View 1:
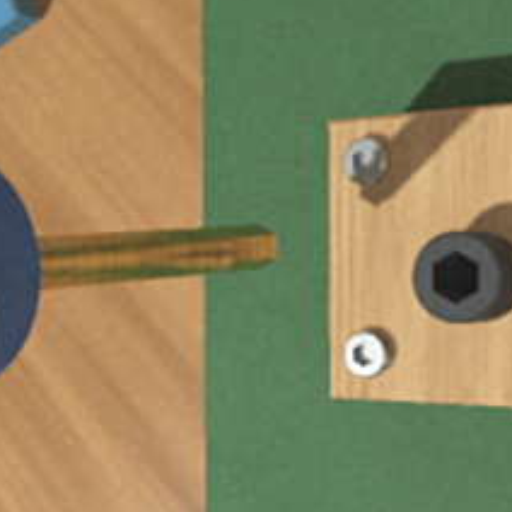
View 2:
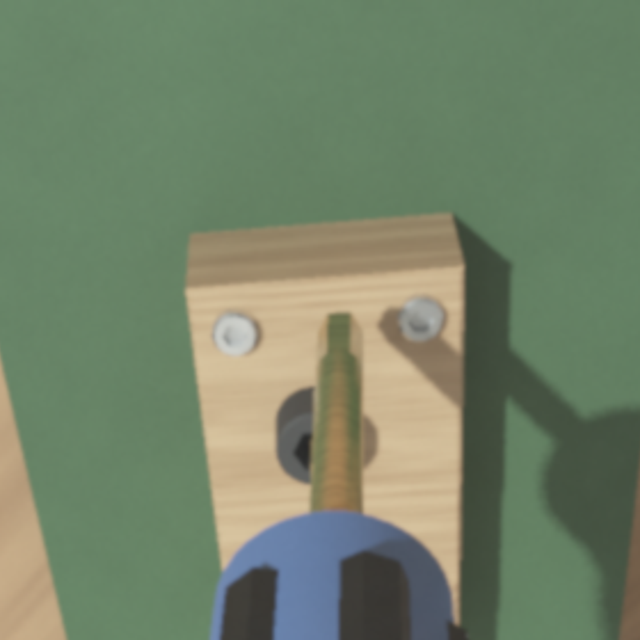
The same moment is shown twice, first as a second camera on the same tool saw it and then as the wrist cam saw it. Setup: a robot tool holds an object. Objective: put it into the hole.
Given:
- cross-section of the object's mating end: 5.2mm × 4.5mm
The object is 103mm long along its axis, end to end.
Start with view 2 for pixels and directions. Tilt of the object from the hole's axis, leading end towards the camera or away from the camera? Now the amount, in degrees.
0°
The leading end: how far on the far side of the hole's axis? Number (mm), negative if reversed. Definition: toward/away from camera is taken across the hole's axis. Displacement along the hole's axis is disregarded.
-19.6
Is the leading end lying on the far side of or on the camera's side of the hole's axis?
Camera's side
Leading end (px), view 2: (340, 330)
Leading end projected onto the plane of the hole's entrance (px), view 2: (337, 299)
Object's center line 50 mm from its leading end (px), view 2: (334, 588)
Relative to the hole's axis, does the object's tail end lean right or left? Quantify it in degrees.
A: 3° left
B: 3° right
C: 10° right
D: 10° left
A
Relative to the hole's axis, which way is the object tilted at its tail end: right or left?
Left
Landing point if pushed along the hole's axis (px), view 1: (294, 248)
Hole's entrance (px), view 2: (316, 451)
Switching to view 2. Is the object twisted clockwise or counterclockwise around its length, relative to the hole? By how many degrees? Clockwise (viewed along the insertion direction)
0°
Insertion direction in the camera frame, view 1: [0.66, -0.01, 0.75]
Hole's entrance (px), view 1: (455, 277)
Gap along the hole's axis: 7.9 mm
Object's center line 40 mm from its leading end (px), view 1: (45, 262)
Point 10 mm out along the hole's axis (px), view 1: (417, 277)
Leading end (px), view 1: (260, 246)
